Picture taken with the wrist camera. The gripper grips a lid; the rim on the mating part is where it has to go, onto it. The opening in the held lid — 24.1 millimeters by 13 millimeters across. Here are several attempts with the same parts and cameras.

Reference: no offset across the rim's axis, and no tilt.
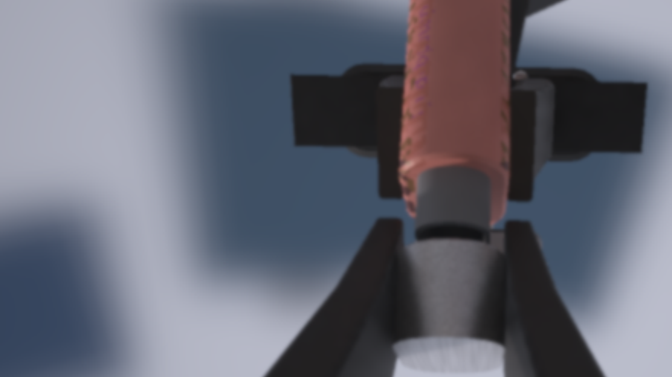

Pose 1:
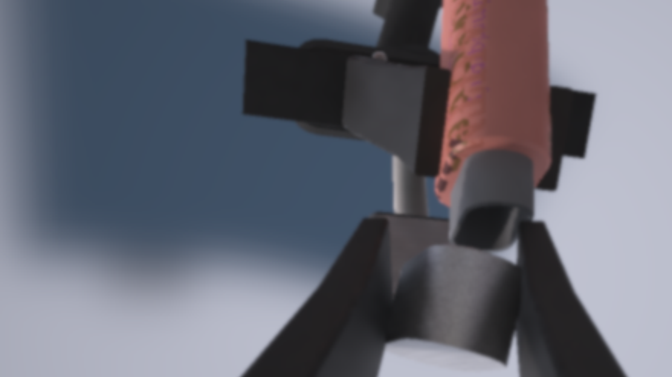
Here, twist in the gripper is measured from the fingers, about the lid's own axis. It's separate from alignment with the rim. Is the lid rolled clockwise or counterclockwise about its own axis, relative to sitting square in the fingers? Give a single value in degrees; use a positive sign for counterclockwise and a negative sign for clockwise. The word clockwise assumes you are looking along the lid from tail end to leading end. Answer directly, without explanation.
-21.6

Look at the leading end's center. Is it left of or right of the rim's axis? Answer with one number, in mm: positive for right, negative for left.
-4

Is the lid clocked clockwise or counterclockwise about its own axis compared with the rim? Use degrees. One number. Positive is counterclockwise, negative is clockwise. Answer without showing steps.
-9.7
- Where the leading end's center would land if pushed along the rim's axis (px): (463, 220)
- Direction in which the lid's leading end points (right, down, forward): [0.23, -0.94, 0.27]
